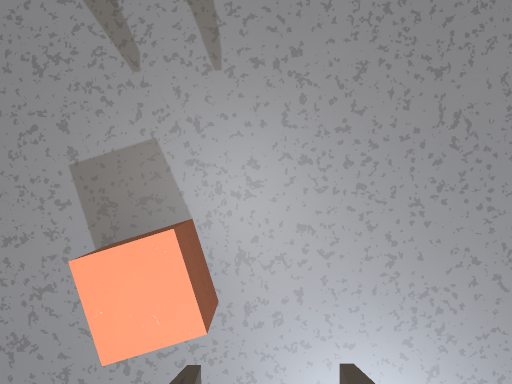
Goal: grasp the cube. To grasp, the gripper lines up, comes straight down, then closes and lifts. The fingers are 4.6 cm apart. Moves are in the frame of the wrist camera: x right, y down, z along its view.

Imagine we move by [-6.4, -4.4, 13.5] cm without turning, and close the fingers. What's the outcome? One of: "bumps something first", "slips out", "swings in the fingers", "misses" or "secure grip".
slips out

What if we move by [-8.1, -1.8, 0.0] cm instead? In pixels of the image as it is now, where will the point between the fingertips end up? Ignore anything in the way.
[27, 327]
